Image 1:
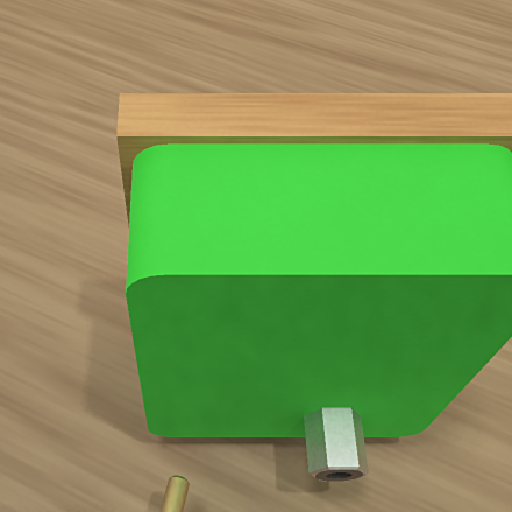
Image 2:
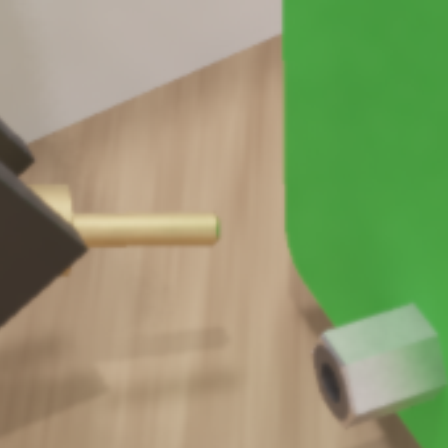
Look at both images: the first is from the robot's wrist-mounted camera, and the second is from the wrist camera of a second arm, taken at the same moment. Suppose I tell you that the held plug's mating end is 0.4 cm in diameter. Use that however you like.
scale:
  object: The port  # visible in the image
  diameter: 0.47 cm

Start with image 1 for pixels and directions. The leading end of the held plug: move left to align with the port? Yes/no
no

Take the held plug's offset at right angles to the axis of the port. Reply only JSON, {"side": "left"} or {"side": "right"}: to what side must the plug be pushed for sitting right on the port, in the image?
{"side": "right"}

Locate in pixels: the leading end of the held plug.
(179, 478)

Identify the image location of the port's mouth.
(338, 475)

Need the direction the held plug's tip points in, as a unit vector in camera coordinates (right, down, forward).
[0.24, -0.72, 0.65]

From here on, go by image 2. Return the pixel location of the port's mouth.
(331, 382)

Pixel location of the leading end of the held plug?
(218, 228)

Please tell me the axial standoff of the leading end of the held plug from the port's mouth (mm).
0.5 mm

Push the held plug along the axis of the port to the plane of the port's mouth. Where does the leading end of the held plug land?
(222, 227)

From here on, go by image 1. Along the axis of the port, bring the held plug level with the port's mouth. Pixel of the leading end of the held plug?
(179, 475)

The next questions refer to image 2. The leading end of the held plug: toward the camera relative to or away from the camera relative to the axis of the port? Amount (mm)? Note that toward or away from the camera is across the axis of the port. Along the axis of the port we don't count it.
away, 21.4 mm

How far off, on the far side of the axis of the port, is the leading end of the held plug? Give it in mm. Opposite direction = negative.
21.4
